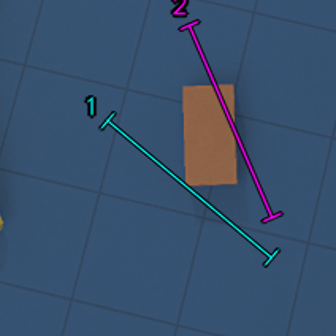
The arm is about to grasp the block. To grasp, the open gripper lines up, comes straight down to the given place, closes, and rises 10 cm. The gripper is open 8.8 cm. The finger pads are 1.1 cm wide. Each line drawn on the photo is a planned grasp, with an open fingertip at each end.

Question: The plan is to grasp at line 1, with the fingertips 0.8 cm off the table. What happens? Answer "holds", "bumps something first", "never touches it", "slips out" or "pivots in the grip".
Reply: slips out
